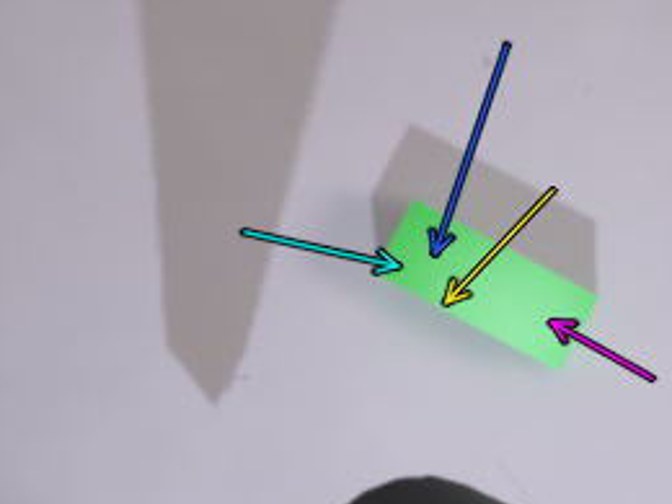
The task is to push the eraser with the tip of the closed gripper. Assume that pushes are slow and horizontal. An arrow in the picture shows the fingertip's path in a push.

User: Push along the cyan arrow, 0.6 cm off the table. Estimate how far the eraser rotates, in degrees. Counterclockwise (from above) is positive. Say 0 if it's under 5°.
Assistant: 0
